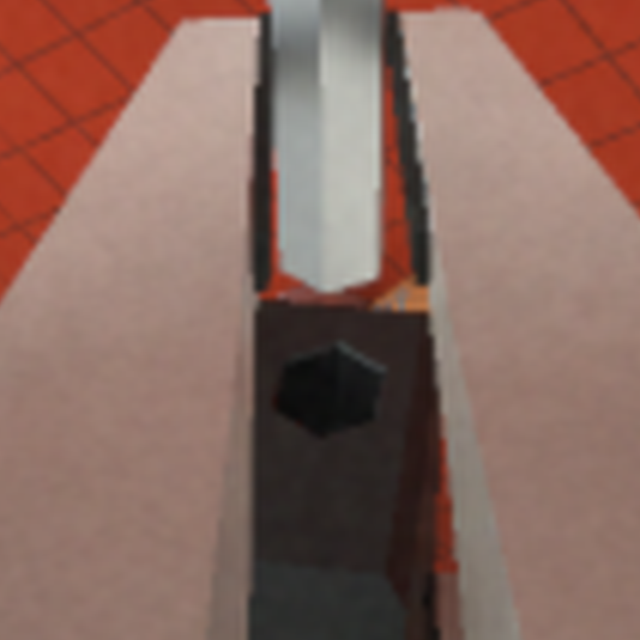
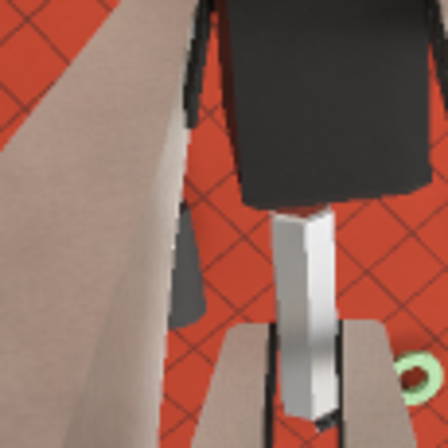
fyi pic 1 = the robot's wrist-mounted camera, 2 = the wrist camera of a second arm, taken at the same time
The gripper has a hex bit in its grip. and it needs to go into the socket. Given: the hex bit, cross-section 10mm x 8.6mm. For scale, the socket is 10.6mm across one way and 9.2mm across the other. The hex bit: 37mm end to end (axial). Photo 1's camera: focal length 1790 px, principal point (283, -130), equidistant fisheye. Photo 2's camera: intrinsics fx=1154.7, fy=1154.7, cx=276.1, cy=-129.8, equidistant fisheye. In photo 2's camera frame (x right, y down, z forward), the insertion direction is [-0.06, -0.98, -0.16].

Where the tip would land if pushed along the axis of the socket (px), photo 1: (335, 341)
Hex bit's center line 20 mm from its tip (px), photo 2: (305, 317)
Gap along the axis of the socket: 11.7 mm
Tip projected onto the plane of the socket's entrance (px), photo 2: (296, 129)
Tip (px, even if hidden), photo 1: (332, 257)
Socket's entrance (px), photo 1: (329, 389)
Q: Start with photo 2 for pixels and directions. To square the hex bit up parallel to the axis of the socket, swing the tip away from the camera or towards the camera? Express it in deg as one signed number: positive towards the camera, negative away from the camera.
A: -3
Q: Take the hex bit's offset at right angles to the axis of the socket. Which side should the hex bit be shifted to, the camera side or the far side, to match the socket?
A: The camera side, 5.6 mm.
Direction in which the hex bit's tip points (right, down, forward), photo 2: [-0.05, -0.98, -0.21]
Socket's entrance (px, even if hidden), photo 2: (299, 144)
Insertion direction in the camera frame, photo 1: [0.04, 0.81, 0.58]
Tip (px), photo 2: (300, 204)
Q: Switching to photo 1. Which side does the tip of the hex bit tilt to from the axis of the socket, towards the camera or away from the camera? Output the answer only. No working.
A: Towards
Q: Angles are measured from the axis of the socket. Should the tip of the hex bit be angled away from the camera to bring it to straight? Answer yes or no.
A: yes
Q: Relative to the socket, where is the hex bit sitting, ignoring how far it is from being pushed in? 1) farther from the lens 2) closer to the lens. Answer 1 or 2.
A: 1
